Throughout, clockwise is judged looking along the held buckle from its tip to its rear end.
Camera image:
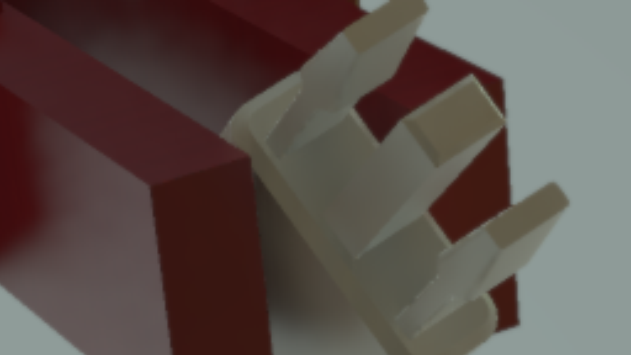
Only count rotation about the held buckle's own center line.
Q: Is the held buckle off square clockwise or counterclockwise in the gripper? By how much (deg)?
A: 15° counterclockwise
